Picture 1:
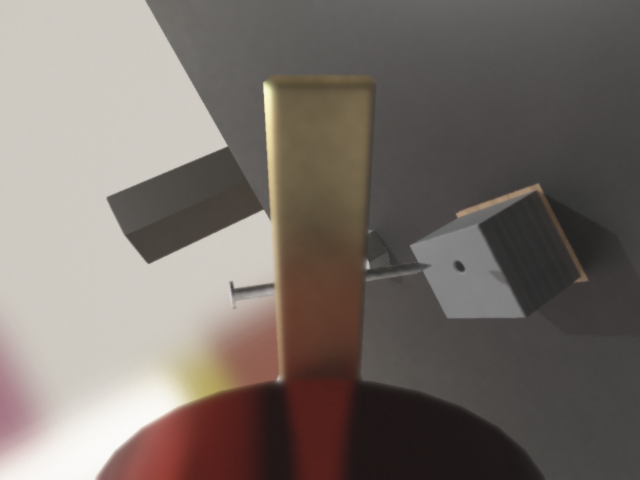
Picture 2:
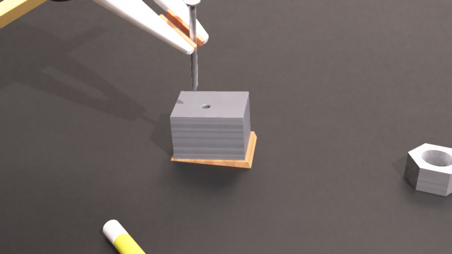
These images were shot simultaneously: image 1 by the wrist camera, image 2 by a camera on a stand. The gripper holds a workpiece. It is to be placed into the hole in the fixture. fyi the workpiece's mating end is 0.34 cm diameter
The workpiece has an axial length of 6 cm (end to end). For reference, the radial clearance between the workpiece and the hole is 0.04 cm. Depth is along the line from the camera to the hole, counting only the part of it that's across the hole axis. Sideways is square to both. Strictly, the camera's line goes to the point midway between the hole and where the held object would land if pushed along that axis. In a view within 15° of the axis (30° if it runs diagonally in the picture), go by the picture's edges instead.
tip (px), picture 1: (430, 265)
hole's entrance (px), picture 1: (459, 267)
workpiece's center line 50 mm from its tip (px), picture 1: (266, 289)
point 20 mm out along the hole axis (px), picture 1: (411, 297)
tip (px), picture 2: (194, 91)
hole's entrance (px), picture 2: (205, 106)
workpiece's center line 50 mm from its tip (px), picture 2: (192, 15)
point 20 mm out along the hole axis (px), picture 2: (203, 71)
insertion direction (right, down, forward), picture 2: [0.06, 0.88, 0.48]
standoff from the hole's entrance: 11.5 mm
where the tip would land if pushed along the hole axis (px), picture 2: (196, 111)
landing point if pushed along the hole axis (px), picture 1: (458, 249)

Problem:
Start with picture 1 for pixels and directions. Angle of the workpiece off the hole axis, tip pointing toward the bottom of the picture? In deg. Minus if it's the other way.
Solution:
+21

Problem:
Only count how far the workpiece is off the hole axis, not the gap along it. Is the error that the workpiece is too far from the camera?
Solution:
No

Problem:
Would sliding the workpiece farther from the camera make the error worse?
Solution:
No

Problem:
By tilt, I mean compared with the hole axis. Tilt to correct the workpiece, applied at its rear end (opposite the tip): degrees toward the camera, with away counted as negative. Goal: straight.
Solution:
2°

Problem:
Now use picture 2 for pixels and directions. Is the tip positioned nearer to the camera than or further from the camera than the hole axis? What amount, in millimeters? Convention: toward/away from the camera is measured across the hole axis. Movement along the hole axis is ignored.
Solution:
nearer, 5.0 mm

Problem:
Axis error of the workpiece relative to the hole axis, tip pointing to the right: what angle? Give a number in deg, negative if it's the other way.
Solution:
-2
